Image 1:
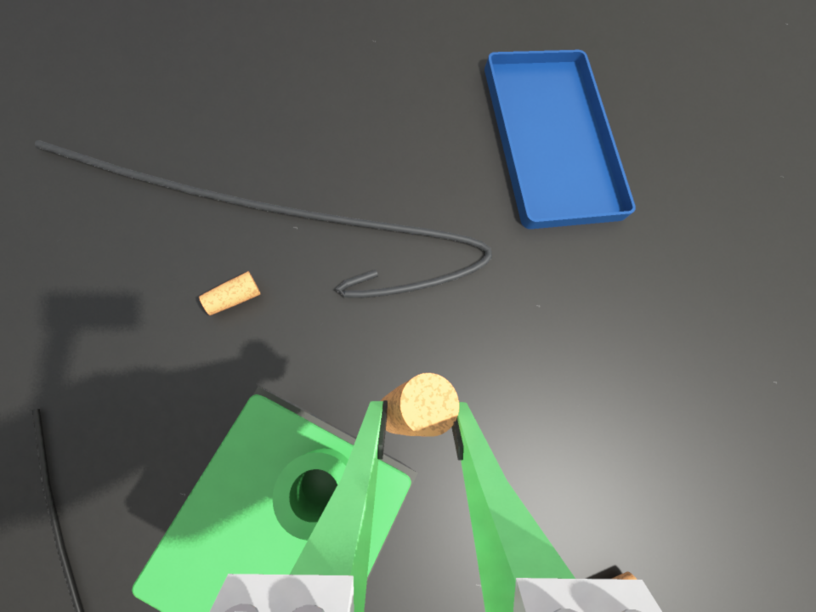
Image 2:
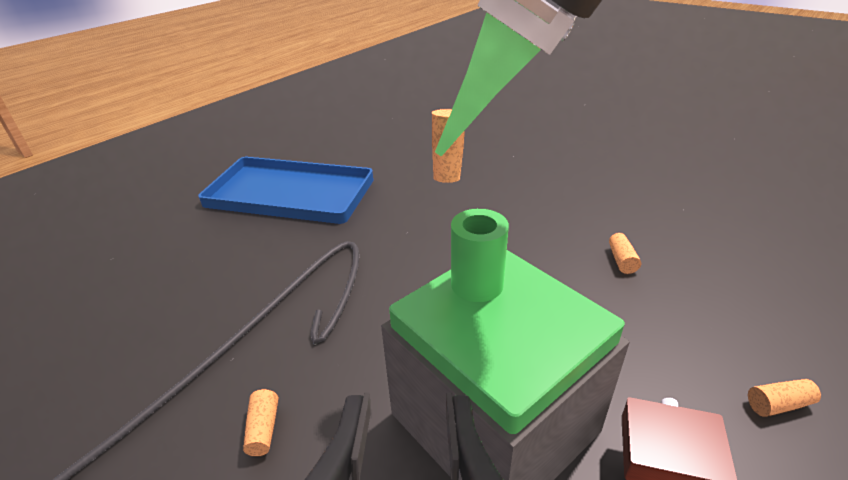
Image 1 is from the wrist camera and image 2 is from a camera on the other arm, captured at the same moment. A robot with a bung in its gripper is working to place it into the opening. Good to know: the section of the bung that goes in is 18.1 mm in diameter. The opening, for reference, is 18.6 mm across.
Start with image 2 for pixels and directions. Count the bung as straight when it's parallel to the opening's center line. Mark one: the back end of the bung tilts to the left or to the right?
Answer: right
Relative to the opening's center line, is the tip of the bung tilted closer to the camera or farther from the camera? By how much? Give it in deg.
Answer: Closer, 10°
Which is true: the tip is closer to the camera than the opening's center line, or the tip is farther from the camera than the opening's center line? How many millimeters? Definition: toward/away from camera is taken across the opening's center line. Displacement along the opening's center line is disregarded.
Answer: Farther, 38.5 mm
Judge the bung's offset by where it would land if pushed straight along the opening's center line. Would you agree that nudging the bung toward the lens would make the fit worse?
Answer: No
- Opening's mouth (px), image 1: (314, 495)
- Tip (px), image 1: (396, 412)
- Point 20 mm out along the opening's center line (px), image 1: (308, 503)
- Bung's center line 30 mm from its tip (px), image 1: (421, 406)
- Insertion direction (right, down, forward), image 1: [-0.11, 0.27, 0.96]
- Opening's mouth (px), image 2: (479, 224)
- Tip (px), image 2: (446, 178)
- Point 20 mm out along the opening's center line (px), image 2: (481, 192)
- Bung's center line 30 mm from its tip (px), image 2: (448, 127)
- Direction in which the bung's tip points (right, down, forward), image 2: [-0.01, 0.89, 0.45]
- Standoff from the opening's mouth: 6.4 mm
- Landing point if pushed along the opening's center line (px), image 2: (446, 187)
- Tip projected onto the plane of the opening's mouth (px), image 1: (395, 413)
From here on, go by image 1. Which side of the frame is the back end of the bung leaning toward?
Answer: Right
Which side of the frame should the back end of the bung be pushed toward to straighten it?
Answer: Left
